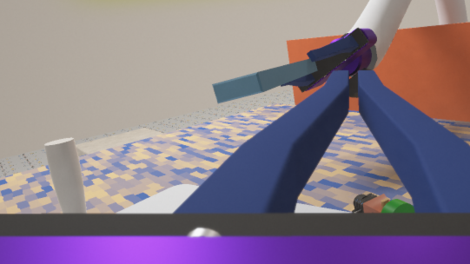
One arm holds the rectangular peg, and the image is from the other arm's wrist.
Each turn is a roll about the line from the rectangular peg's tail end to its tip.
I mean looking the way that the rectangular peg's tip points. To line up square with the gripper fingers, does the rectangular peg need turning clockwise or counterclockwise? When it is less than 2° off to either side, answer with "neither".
clockwise

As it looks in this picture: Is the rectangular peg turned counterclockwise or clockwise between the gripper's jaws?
clockwise
